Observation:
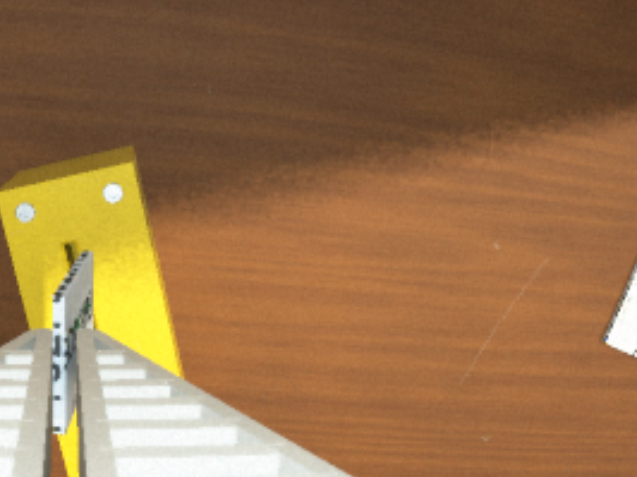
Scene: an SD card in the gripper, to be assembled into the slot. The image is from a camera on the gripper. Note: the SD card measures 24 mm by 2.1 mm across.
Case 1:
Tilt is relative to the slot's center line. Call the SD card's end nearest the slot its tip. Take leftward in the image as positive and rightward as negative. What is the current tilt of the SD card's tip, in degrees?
-5°
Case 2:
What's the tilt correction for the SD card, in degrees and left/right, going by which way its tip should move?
5° left
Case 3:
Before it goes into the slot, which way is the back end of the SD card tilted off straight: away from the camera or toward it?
The back end is tilted 2° away from the camera.
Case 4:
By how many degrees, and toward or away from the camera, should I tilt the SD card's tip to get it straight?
2 degrees, away from the camera.
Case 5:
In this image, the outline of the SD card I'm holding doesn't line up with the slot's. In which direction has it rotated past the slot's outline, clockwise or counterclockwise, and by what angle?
Clockwise, 13°.
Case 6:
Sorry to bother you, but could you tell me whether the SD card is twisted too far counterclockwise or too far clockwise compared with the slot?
Clockwise
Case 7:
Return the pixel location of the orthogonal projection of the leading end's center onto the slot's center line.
(75, 324)
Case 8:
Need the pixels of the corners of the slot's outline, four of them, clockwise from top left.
(63, 245), (74, 242), (100, 347), (88, 349)
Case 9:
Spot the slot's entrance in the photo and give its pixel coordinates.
(81, 296)
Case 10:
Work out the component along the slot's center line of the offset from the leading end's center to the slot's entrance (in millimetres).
20.6 mm
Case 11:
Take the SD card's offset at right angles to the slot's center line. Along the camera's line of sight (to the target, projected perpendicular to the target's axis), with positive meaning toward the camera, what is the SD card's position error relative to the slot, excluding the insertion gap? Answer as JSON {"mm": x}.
{"mm": 3.5}
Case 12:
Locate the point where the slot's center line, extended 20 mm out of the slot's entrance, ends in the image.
(75, 323)
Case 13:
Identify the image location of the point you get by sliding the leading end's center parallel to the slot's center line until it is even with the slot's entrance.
(93, 283)
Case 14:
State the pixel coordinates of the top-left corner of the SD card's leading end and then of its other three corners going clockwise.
(82, 250), (93, 250), (92, 367), (82, 366)
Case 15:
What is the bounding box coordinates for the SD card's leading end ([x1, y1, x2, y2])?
[82, 250, 93, 367]
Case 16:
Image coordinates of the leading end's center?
(87, 310)
